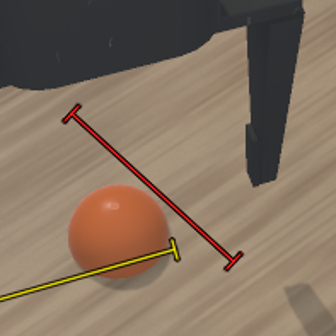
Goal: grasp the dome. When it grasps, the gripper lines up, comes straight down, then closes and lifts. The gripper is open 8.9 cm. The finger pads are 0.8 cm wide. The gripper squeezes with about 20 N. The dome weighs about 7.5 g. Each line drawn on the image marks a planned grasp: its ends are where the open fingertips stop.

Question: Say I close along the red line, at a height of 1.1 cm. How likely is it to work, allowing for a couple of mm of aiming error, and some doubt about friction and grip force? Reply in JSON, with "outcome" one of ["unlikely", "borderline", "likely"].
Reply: {"outcome": "unlikely"}
